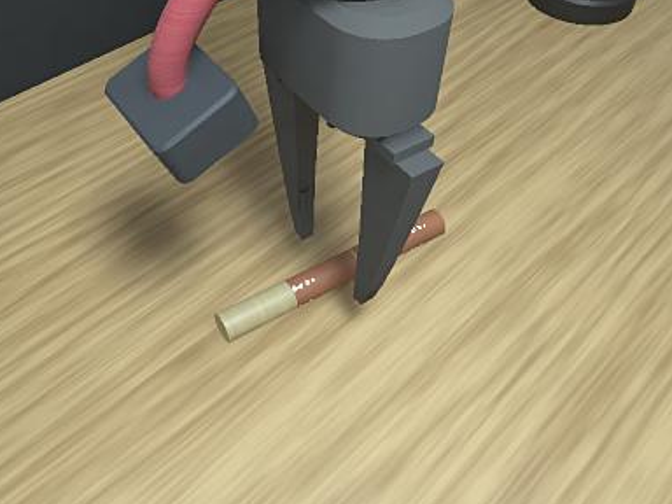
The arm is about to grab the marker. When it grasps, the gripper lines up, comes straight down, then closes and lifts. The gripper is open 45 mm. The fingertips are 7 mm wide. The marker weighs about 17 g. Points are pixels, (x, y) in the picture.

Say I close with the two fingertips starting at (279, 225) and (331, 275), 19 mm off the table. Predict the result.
The fingers miss it, and close on air.
